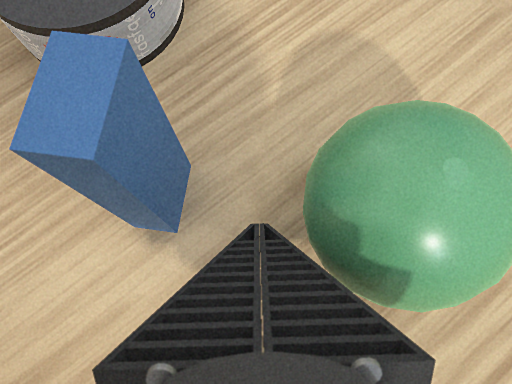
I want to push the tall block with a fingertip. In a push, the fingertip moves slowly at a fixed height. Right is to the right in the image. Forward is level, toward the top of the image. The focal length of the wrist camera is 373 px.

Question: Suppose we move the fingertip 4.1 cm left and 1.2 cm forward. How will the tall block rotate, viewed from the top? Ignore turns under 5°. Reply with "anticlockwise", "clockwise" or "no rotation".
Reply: clockwise

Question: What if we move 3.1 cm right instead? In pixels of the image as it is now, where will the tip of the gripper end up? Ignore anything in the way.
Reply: (336, 237)

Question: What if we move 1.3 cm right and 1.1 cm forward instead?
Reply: (289, 210)
